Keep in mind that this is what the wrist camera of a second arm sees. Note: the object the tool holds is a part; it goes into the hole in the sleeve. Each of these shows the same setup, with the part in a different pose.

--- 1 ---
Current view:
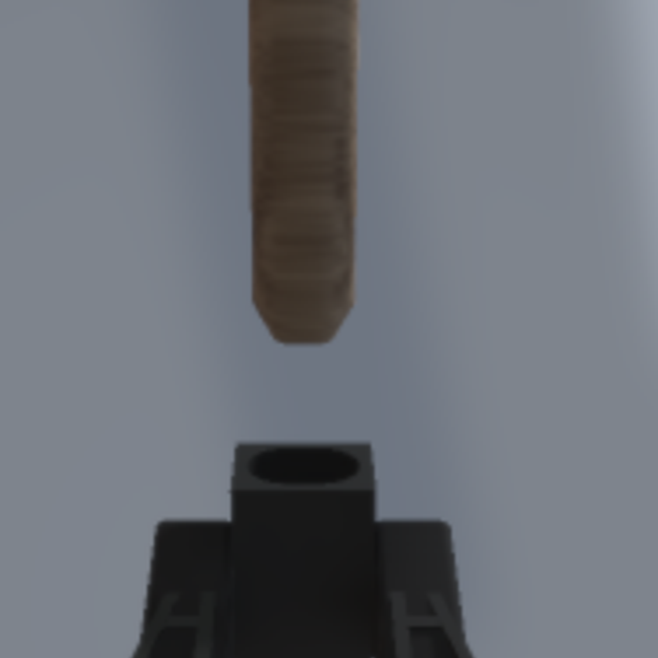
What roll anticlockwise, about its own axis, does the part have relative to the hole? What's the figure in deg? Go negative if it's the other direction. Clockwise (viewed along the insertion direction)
0
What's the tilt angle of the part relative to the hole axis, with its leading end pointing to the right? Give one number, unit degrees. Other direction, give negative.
0
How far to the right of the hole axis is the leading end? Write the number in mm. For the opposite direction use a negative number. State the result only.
0.0
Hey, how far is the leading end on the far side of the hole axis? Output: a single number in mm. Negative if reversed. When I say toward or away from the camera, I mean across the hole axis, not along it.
0.0
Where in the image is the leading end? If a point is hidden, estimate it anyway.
[303, 337]
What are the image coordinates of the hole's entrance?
[303, 465]

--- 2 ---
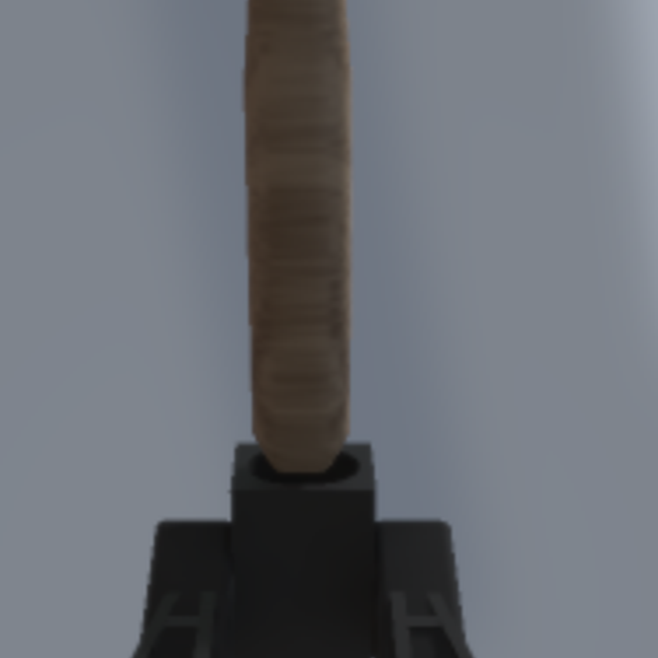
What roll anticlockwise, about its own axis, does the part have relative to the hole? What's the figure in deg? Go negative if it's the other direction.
0
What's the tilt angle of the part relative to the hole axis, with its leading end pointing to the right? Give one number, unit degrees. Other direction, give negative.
0
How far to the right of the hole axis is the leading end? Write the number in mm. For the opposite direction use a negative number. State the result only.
-0.2
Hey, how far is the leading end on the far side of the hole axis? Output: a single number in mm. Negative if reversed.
0.0
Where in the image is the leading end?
[301, 463]
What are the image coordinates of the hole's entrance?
[303, 465]

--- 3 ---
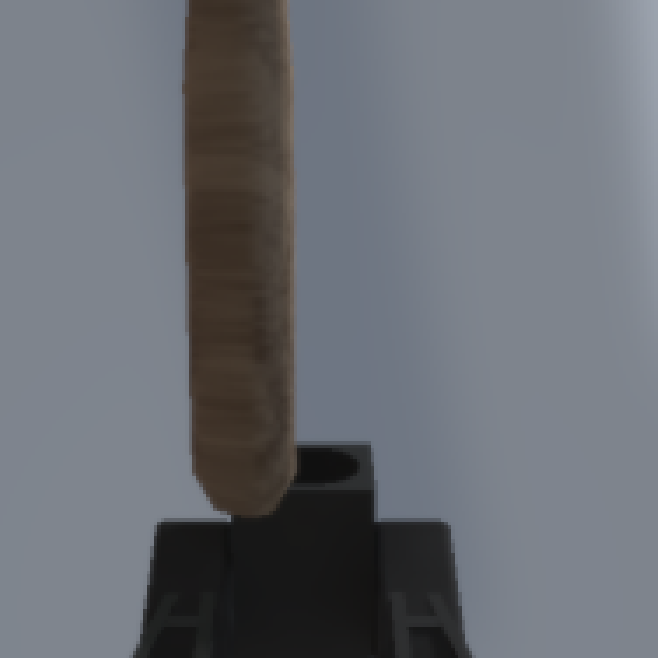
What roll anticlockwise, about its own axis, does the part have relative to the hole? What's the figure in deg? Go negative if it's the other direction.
-23
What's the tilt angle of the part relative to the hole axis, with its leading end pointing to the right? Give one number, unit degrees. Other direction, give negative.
0
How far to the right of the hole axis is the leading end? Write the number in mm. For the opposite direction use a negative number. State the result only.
-6.3
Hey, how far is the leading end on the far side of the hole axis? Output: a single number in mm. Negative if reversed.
-13.1
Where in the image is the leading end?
[244, 507]
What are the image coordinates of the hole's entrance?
[303, 465]
